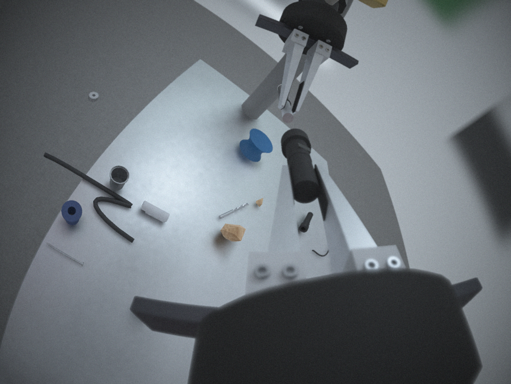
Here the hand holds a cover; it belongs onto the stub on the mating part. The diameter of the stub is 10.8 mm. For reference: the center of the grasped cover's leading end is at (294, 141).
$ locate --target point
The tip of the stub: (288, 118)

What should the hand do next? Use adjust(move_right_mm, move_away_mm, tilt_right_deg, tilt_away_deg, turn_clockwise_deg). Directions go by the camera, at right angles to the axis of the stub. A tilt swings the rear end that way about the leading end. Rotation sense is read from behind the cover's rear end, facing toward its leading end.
adjust(-1.8, 0.9, -1, 3, 0)
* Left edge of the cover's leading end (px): (281, 144)
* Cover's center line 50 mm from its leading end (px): (302, 176)
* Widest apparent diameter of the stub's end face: 11 px
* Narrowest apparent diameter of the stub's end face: 10 px
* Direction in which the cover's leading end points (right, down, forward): [0.04, -0.59, 0.81]

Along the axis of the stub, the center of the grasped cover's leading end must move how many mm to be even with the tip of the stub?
Hard to tell from this far: roughly 37 to 60 mm. A closer look would settle it.
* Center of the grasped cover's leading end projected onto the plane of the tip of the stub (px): (289, 116)
